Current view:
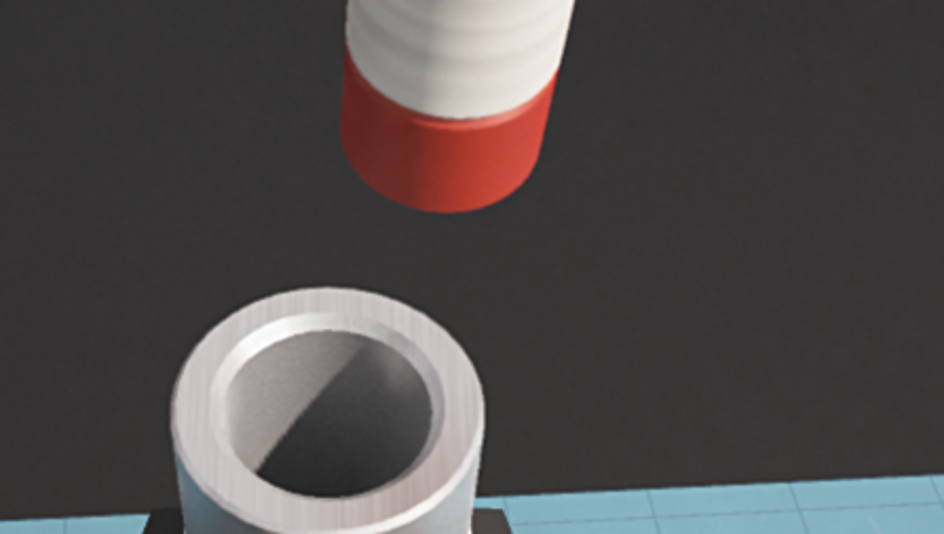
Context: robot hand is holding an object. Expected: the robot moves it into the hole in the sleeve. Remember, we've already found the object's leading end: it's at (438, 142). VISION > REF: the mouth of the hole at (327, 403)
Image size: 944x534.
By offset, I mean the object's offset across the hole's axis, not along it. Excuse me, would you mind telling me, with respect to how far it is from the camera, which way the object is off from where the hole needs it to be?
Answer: Too far from the camera
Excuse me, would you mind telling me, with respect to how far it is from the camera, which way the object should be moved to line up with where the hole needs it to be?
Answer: Nearer the camera
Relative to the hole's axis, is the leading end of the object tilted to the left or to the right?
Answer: left
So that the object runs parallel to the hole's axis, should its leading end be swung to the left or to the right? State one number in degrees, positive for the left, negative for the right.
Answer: -2.2
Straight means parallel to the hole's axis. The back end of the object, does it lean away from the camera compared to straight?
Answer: No
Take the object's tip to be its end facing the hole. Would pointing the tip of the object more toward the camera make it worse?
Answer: No
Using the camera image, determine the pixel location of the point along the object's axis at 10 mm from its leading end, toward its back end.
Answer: (455, 28)
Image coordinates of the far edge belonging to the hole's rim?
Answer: (332, 322)
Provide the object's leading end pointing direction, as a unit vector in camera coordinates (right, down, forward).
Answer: [-0.03, 0.46, 0.89]
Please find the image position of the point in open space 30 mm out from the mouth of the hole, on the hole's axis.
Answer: (327, 71)
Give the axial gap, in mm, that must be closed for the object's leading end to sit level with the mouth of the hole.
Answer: 17.9 mm
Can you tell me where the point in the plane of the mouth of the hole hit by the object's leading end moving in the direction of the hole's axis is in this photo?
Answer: (424, 324)
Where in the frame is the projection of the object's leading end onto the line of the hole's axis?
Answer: (327, 225)
